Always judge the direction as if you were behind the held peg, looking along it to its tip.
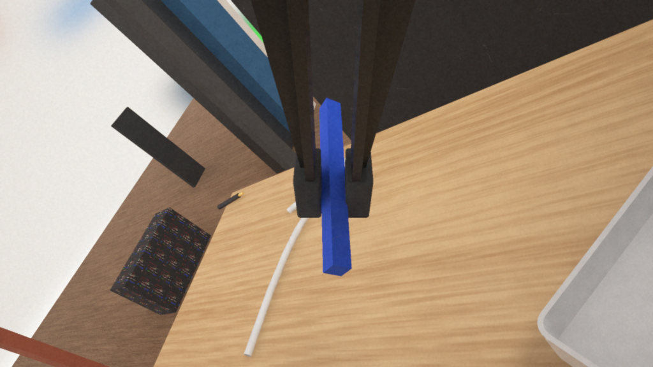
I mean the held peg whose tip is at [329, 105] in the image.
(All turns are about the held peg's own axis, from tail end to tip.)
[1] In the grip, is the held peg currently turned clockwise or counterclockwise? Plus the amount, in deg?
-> 28° clockwise

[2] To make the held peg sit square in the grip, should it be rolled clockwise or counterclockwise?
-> Counterclockwise
